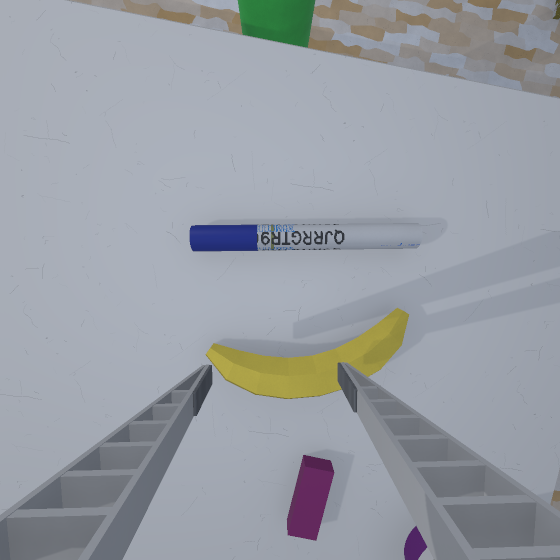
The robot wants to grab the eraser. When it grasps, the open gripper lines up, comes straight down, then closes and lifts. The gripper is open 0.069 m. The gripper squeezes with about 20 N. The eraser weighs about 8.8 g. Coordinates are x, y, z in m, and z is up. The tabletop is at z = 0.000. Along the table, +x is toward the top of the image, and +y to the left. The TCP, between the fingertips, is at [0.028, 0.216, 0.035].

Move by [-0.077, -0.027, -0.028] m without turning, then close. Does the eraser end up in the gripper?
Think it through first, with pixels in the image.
Open fingertips: [264, 467] and [365, 464]
Their height above the table: 0.007 m
Way in: clear.
The fingers overlap it by 0.004 m from their tips.
Width at the pads: 0.021 m
Once gripped, the pads press on it about 5° from head-on.
Weight: about 8.8 g
Center of mass: [309, 497], 0.023 m horizontally from the middle of where it's gripped
The pads can hold that.
Answer: Yes
